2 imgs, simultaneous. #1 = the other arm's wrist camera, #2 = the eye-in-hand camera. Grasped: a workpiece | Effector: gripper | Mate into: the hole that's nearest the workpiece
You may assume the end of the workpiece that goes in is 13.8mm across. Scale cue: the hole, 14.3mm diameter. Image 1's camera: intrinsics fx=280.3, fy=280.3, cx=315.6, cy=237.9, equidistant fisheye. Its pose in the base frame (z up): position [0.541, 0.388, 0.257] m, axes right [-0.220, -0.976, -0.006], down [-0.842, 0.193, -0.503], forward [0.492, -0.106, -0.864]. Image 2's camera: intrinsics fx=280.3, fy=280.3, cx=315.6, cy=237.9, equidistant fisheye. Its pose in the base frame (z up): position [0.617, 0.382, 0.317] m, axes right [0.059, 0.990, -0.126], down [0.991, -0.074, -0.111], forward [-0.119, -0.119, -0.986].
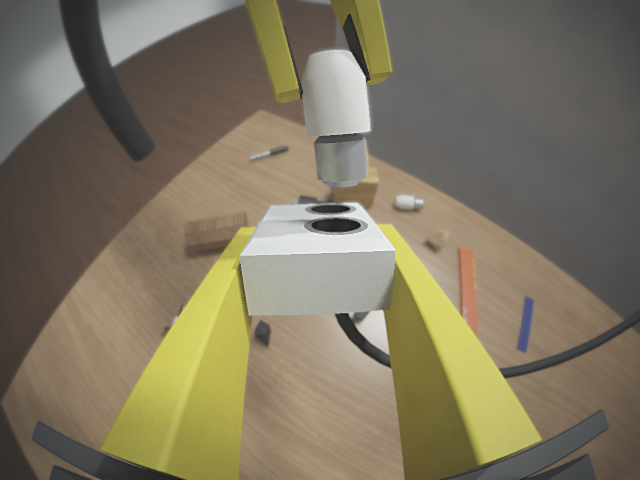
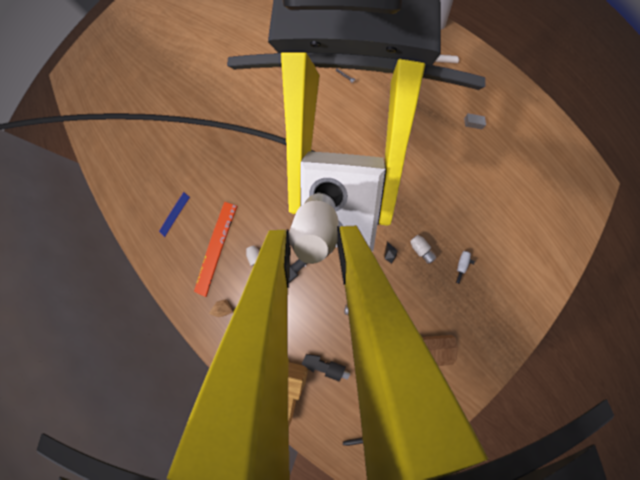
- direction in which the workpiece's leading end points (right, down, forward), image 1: [0.11, 0.90, 0.41]
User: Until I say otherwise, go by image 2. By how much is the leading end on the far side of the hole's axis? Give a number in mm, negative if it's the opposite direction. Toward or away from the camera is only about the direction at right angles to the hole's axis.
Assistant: 0.6
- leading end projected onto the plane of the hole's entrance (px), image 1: (343, 224)
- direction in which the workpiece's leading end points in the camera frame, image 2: [0.09, -0.49, 0.87]
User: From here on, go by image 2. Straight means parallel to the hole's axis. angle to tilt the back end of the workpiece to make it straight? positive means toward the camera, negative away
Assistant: -6°
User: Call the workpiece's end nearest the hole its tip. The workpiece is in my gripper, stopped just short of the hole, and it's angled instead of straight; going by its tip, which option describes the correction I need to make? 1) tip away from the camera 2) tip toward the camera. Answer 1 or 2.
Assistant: 2
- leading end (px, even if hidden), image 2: (319, 206)
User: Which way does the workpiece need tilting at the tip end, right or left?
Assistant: Right
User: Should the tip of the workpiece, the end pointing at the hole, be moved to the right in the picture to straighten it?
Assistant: Yes
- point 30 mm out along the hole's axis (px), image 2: (316, 229)
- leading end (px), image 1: (343, 182)
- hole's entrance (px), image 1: (336, 224)
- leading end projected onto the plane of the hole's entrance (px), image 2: (323, 195)
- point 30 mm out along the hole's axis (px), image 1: (334, 117)
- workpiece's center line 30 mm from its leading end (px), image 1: (332, 73)
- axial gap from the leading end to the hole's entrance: 12.0 mm
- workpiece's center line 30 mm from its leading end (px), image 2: (312, 241)
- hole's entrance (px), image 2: (328, 195)
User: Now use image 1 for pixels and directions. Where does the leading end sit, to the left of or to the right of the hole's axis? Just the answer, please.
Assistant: right
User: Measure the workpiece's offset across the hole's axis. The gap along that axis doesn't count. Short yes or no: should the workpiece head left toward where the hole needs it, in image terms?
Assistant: Yes
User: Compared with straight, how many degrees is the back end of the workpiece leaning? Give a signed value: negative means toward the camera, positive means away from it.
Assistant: -6°
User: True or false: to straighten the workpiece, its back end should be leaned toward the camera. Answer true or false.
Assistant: false
